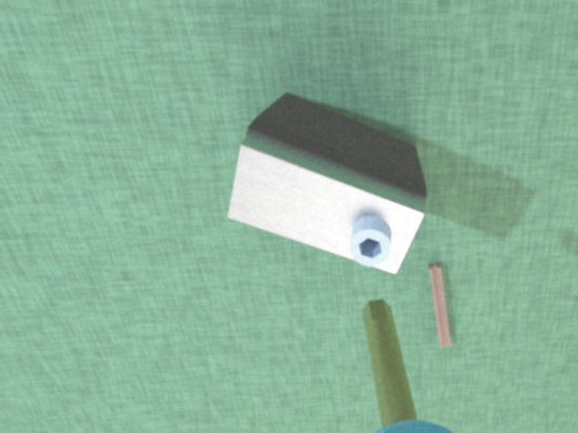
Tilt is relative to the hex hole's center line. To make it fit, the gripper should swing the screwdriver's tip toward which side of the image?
Right
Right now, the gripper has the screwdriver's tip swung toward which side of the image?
Left
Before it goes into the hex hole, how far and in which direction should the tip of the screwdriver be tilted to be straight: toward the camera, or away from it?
2.6° away from the camera
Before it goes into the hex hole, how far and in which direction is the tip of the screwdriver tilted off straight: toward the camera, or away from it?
2.6° toward the camera
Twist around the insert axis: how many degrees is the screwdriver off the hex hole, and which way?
23.0°, counterclockwise
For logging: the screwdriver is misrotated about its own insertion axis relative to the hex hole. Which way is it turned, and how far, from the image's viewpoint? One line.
counterclockwise 23.0 degrees
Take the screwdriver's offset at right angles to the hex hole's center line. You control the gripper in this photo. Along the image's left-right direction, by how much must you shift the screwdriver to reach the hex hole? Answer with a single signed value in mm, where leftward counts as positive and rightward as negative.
+4 mm
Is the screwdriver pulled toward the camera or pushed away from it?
pulled
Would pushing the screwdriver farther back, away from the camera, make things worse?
No
